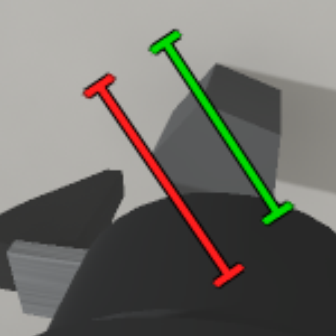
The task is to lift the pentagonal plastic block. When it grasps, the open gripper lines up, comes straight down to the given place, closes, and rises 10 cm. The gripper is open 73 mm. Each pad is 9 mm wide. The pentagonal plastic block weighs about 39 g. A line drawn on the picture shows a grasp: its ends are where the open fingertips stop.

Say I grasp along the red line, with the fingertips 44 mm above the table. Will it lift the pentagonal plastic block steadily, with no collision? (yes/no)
no
